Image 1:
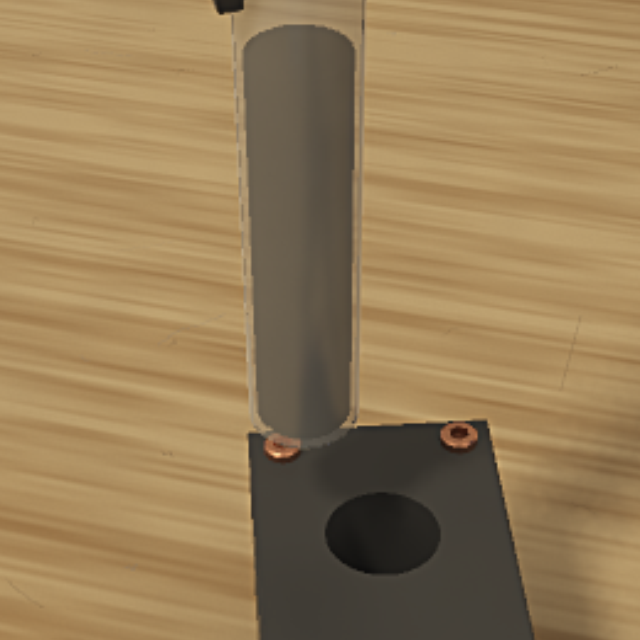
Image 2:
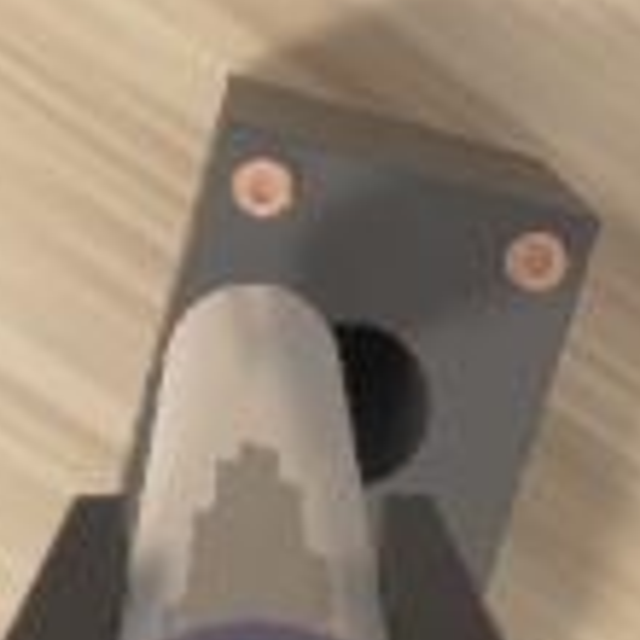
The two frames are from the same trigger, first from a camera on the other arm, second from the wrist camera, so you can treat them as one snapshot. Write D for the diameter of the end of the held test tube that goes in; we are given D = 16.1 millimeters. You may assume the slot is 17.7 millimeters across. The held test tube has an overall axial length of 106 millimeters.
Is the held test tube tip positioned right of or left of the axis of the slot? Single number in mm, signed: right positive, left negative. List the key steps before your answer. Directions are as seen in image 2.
Tip at (252, 366), slot at (345, 406)
Gap along the axis ≈ 19.8 mm
Pushed straight in, it lands at (252, 324)
Its miss has a component of 93.7 px left
Scale that way ≈ 9.79 px/mm
Offset = 93.7 / 9.79 = 9.6 mm
=> -9.6

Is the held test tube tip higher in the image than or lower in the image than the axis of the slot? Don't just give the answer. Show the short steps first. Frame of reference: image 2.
Tip at (252, 366), slot at (345, 406)
Gap along the axis ≈ 19.8 mm
Pushed straight in, it lands at (252, 324)
Its miss has a component of 81.8 px up in the image
Scale that way ≈ 9.55 px/mm
Offset = 81.8 / 9.55 = 8.6 mm
=> Higher
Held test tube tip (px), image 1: (304, 415)
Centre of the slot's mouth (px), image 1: (382, 533)
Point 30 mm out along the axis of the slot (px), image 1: (387, 383)
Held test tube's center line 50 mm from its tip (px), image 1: (299, 115)
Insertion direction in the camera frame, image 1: [0.03, 0.69, 0.72]
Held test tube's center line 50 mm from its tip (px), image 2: (252, 518)
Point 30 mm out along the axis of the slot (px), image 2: (358, 484)
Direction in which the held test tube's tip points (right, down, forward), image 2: [0.01, -0.24, 0.97]
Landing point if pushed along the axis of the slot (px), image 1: (305, 510)
